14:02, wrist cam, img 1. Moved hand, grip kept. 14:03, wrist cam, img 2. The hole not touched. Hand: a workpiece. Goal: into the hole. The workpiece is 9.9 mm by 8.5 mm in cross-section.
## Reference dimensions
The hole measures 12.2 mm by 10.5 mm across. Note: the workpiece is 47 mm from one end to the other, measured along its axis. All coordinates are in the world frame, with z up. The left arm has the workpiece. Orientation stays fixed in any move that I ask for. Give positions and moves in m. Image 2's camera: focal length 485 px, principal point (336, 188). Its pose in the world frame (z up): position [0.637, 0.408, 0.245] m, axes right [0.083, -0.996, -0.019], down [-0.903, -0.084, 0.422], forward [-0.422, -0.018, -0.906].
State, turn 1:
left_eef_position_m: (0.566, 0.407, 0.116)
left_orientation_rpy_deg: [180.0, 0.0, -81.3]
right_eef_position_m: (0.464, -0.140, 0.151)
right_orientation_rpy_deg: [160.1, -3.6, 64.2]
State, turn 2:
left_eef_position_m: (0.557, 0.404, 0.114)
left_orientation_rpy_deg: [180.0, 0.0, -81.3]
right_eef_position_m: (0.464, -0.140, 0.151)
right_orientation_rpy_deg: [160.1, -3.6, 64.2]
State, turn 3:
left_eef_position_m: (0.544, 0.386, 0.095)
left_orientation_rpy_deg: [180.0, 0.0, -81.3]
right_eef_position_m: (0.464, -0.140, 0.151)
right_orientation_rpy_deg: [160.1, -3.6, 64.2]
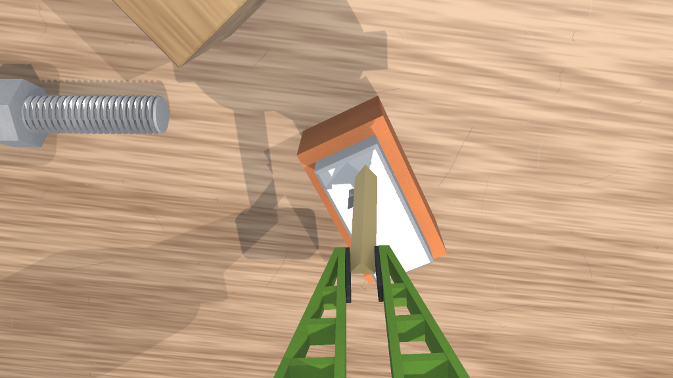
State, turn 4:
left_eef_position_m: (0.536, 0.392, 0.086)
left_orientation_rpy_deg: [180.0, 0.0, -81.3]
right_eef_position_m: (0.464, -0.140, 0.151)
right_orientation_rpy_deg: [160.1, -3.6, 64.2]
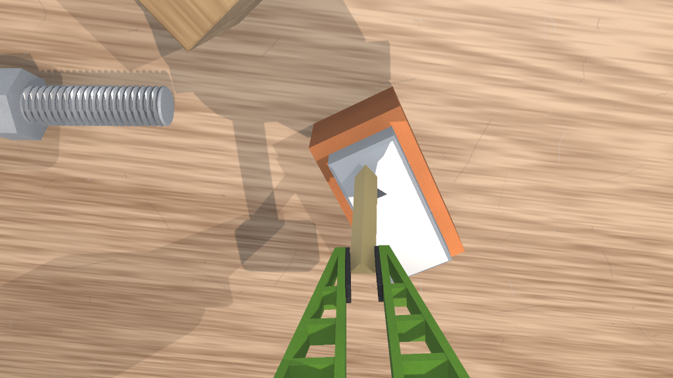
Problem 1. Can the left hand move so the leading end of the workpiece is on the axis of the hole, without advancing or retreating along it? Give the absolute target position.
(0.526, 0.388, 0.086)
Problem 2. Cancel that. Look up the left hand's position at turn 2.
(0.557, 0.404, 0.114)
